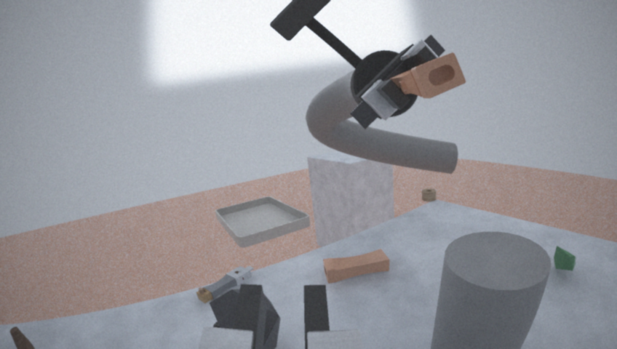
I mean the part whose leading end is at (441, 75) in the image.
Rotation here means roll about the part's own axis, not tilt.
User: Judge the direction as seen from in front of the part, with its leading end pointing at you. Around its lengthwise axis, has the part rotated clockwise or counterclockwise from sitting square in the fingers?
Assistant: clockwise

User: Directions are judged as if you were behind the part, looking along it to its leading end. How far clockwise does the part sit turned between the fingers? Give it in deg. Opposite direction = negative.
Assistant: -20

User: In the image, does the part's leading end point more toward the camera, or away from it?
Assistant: toward
